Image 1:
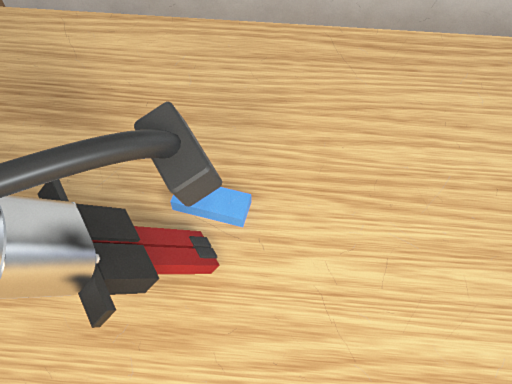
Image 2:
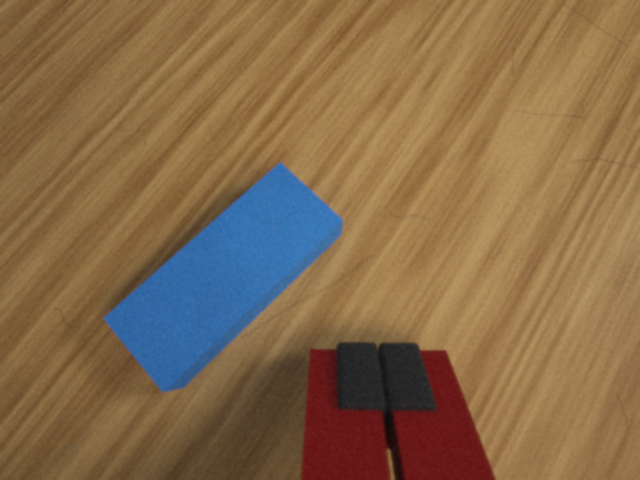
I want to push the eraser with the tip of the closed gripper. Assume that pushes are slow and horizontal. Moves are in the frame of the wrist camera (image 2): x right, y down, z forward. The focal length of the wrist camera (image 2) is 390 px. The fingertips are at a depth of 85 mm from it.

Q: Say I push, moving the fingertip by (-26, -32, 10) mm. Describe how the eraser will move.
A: It slides, and turns counterclockwise by about 45° (seen from above).
